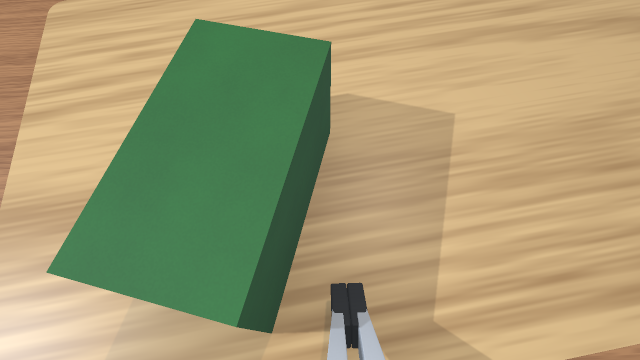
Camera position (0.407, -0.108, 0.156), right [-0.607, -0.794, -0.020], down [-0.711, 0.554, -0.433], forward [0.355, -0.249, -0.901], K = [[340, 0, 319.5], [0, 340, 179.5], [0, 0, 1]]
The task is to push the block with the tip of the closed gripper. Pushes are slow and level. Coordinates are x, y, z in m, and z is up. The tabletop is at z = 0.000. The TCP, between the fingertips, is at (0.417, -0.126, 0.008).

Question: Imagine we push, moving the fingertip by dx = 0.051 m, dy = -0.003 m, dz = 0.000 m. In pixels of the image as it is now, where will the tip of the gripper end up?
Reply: (282, 200)

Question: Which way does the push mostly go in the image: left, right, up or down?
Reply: up

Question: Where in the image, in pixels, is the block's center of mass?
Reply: (234, 179)

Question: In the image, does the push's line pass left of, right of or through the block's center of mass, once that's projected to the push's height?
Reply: Right of it

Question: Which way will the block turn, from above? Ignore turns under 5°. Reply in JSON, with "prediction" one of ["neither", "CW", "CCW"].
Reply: {"prediction": "CCW"}
